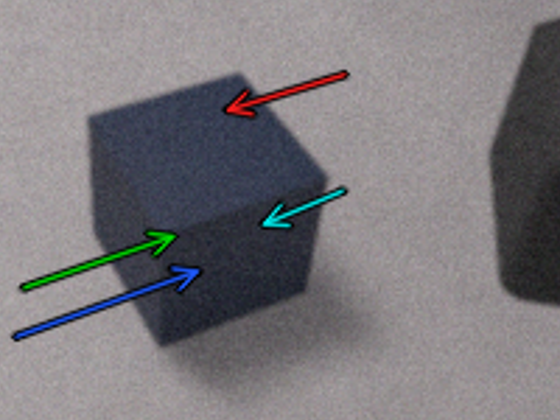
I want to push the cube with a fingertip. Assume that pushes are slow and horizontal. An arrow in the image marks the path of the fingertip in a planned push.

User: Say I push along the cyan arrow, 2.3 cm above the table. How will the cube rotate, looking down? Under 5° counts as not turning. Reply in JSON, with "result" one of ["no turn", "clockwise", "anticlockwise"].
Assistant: {"result": "clockwise"}

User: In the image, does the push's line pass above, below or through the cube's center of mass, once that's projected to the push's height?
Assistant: Below it

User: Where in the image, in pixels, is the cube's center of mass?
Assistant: [200, 207]
